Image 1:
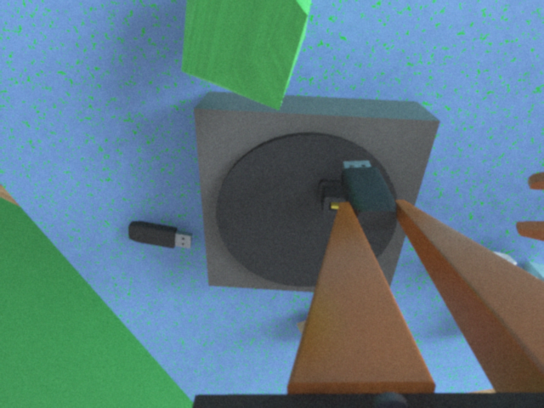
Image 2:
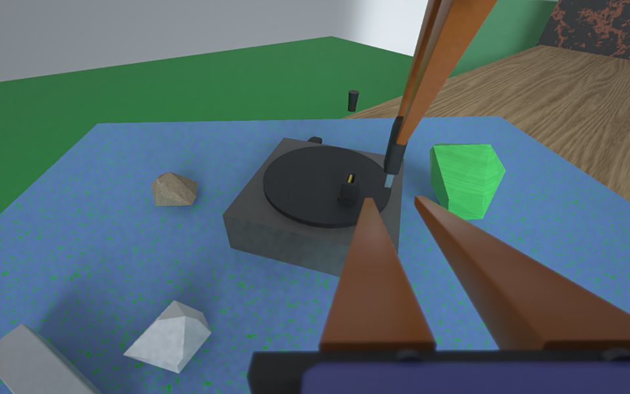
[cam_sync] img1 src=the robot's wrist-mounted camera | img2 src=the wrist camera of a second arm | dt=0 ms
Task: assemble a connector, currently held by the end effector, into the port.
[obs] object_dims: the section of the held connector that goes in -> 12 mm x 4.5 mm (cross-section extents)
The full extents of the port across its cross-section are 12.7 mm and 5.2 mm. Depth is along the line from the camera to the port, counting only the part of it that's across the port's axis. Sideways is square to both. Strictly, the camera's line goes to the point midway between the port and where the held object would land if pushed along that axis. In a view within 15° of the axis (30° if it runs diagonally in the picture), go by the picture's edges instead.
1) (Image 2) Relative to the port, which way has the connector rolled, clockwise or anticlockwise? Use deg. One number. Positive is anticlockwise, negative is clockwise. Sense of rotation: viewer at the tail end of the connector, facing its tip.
6

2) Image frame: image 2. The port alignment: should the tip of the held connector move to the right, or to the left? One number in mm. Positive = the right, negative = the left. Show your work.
Tip at (387, 182), port at (351, 177)
Gap along the axis ≈ 3.7 mm
Pushed straight in, it lands at (385, 186)
Its miss has a component of 35.6 px to the right
Scale that way ≈ 1.39 px/mm
Offset = 35.6 / 1.39 = 25.6 mm
Answer: -25.6

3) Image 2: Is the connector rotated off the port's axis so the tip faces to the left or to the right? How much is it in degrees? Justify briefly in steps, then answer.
Tip at (387, 182)
20 mm back along its center line: (393, 158)
If it were straight, that would be at (393, 158)
The difference has a component of 0.0 px to the left
At about 1.55 px/mm, that's 0.0 / 1.55 = 0.0 mm
Its tail end leans asin(0.0 / 20) = 0° that way
Answer: 0°

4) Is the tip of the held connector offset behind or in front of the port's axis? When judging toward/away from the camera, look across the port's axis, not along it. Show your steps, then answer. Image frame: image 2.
Image 2: tip at (387, 182), port at (351, 177)
Image 1: tip at (355, 165), port at (341, 207)
Let g be the gap along the axis, d the offset away from image 2's camera, and s the offset to the right in image 2
s ≈ 25.7 mm
In image 2 it looks 0.3 mm out along the axis: 0.82 g + 0.58 d - 0.04 s = 0.3
In image 1 it looks 10.8 mm across the axis (right is positive): -0.95 d + 0.32 s = 10.8
Solving: g = 3.5 mm, d = -2.7 mm
Answer: In front
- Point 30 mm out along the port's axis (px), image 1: (349, 242)
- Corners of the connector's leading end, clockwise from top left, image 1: (342, 161), (368, 160), (368, 169), (342, 170)
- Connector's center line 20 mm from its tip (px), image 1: (362, 185)
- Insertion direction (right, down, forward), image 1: [0.05, -0.52, 0.85]
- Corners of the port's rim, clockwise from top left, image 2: (349, 172), (356, 173), (353, 183), (346, 182)
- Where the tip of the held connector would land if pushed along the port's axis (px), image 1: (354, 161)
